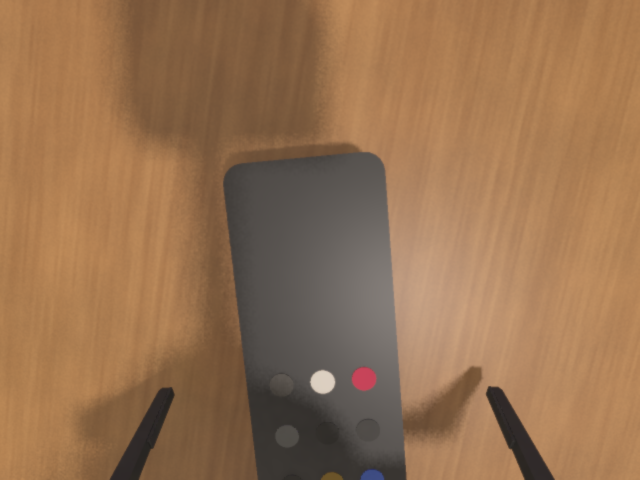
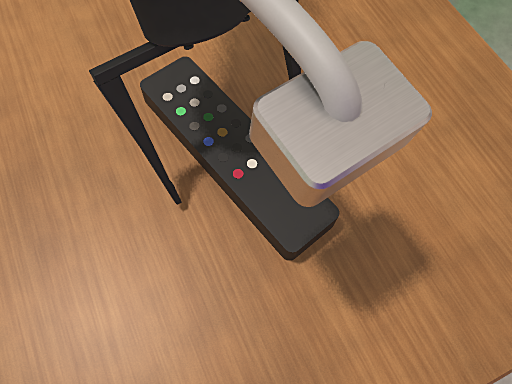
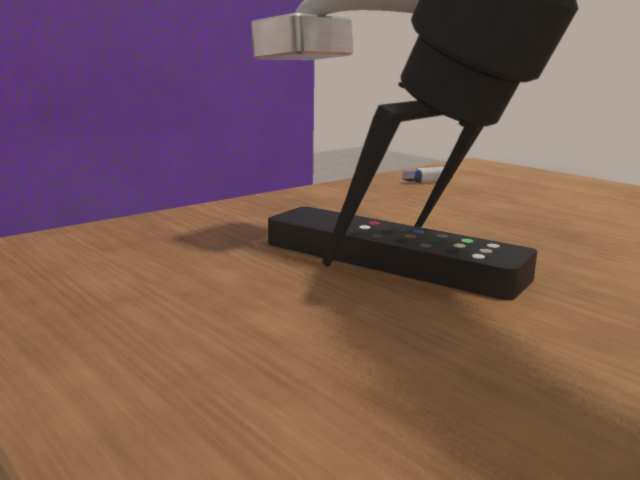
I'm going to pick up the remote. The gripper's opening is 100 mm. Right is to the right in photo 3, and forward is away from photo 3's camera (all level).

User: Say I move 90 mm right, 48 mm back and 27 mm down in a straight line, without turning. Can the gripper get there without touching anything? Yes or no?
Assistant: No
